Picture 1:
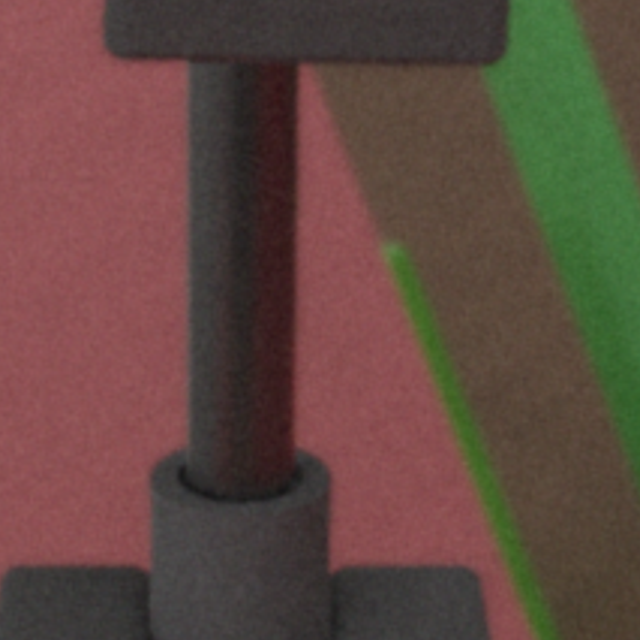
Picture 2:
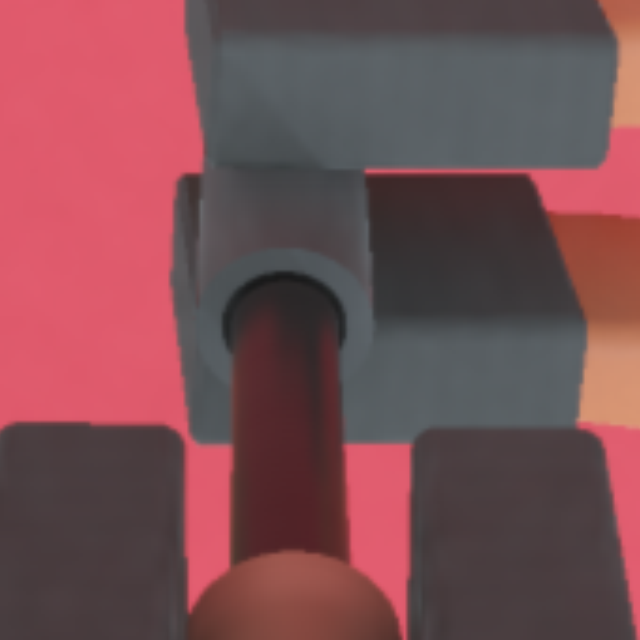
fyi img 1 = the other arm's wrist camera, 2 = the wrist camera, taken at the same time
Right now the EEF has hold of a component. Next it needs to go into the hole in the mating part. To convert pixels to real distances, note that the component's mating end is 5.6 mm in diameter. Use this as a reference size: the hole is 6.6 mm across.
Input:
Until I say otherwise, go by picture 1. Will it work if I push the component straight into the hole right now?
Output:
Yes. It's lined up and straight, so slide it straight in.
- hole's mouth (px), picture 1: [240, 475]
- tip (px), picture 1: [240, 472]
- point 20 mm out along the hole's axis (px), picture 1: [240, 99]
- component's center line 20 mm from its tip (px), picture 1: [243, 97]
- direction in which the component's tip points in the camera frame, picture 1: [-0.01, 0.97, 0.24]
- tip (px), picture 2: [285, 327]
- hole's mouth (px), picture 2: [284, 325]
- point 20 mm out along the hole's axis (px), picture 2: [285, 563]
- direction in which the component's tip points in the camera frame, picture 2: [-0.01, -0.35, 0.94]
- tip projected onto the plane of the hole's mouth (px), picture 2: [285, 325]
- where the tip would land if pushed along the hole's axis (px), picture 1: [240, 475]
